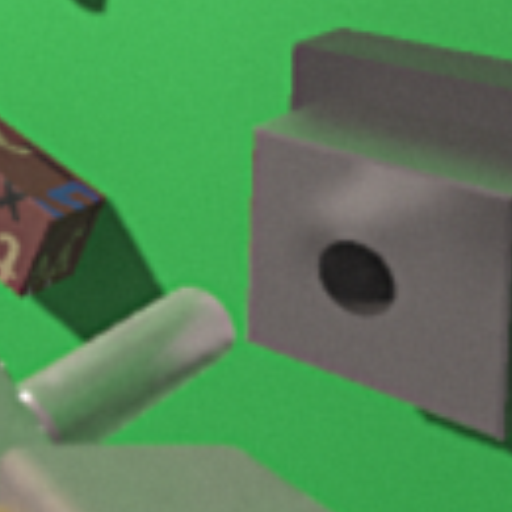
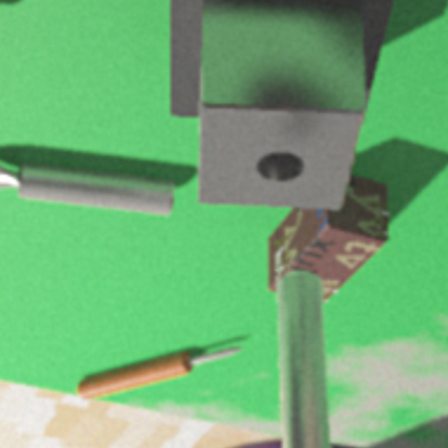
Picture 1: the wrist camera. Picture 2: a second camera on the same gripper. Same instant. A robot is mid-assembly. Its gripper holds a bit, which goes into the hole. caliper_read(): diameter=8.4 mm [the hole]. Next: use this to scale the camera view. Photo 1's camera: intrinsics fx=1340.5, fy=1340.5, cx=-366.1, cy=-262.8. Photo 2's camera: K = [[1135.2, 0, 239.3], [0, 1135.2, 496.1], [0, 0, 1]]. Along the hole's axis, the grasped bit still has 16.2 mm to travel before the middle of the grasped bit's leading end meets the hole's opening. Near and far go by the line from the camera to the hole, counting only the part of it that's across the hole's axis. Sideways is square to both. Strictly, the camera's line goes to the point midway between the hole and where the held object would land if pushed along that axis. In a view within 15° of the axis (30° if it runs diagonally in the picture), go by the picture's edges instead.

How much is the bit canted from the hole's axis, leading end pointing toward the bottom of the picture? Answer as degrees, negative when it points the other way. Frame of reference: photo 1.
-1.1
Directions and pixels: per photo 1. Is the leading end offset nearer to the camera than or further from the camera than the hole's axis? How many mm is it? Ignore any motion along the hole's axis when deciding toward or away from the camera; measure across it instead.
Further, 9.8 mm
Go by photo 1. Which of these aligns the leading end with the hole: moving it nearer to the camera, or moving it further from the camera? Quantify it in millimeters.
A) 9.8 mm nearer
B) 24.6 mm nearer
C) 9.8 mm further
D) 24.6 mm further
A
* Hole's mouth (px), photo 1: [356, 278]
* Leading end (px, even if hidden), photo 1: [202, 322]
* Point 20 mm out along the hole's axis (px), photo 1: [277, 328]
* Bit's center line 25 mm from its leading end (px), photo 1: [80, 400]
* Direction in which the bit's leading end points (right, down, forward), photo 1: [0.76, -0.03, 0.65]
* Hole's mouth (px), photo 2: [280, 166]
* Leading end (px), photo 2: [299, 280]
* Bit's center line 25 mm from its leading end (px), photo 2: [305, 410]
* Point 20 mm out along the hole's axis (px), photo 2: [281, 268]
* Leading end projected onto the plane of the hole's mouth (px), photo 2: [298, 201]
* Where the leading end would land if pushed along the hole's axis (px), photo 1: [267, 283]
